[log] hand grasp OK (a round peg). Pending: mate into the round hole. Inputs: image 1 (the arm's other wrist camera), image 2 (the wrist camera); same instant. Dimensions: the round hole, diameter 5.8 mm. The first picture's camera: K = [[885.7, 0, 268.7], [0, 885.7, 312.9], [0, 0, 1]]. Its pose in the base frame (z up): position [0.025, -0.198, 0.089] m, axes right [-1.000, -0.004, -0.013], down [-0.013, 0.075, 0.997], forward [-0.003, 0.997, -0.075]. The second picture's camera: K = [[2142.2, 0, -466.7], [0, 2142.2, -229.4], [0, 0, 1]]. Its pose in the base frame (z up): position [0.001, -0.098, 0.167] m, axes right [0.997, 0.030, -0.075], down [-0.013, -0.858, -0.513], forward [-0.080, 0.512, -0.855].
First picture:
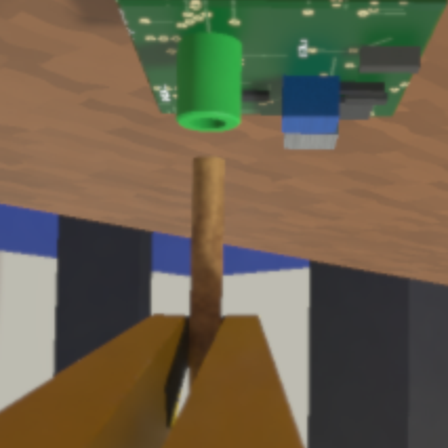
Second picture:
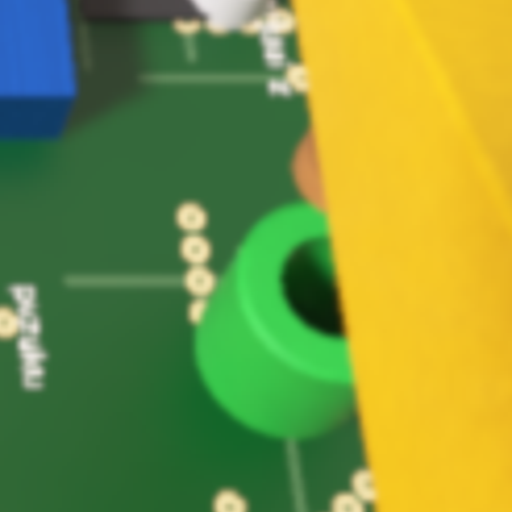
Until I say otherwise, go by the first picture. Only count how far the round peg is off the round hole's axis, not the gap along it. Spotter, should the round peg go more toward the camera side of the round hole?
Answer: Yes
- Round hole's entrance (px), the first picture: (208, 123)
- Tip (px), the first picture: (208, 160)
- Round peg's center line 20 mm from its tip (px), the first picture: (206, 282)
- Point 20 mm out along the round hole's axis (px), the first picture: (205, 248)
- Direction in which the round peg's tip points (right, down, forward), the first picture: [0.01, -1.00, 0.08]
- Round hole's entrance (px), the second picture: (334, 287)
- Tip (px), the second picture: (344, 172)
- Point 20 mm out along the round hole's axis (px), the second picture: (438, 156)
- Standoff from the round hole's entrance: 5 mm
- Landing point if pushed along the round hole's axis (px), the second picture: (323, 202)
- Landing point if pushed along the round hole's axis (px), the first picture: (209, 131)
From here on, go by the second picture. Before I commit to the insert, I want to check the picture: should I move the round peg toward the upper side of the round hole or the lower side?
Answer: Move it toward the lower side in the picture.
